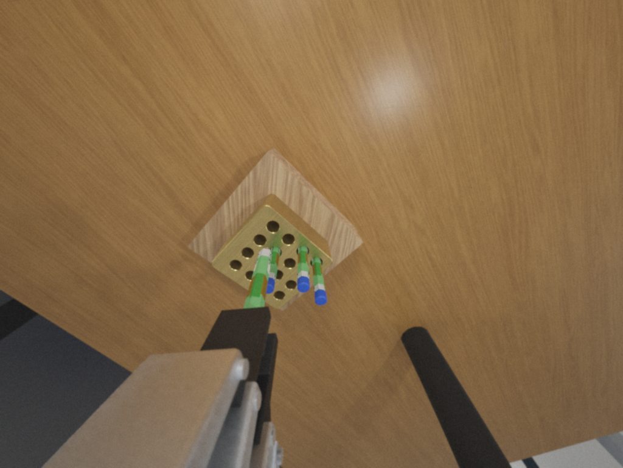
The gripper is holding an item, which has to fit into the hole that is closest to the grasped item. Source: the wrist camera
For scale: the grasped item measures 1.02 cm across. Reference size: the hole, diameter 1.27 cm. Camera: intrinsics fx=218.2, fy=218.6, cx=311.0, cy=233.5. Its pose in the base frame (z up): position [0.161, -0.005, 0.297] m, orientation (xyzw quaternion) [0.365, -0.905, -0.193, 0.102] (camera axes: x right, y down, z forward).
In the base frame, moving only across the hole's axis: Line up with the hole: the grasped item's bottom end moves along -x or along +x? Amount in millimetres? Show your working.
Move right ≈ 0.2 mm, along [-0.90, -0.43, 0.00]
Move farther from the camera ≈ -1.0 mm, along [-0.43, 0.90, 0.00]
x: 0.2 × -0.9 + -1.0 × -0.43 = 0.2 mm
So: 0.2 mm +x
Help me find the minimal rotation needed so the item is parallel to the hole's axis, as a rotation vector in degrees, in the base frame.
[-4, 0, 0]
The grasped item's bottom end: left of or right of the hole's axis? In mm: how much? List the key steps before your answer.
Leading end at (267, 246), hole at (273, 226)
Gap along the axis ≈ 39.0 mm
Pushed straight in, it lands at (272, 227)
Its miss has a component of 0.2 px left
Scale that way ≈ 1.03 px/mm
Offset = 0.2 / 1.03 = 0.2 mm
So: 0.2 mm left
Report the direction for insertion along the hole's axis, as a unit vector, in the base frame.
[0.00, 0.00, -1.00]
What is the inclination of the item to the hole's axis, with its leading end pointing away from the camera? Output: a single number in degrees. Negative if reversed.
4
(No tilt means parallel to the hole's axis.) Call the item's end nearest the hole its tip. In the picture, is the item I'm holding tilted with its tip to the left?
Yes
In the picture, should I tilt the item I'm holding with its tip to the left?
No
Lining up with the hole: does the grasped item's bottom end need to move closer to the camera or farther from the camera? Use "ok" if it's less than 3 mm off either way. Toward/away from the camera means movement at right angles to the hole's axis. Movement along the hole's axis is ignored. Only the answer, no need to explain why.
ok
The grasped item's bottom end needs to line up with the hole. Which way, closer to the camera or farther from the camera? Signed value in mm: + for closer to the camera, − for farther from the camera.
1.0
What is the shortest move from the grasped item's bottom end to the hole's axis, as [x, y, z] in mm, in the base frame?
[0.3, -1.0, 0.0]
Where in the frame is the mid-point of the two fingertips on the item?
(251, 326)
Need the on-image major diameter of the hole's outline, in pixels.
13
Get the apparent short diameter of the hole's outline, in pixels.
12
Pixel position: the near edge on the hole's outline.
(274, 221)
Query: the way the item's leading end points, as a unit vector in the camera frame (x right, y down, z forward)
[-0.10, -0.38, 0.92]
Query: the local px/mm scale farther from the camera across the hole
0.9
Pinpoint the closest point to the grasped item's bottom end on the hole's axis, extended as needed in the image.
(267, 245)
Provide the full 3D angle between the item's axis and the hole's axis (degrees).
4
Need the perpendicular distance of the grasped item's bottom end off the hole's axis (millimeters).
1.0
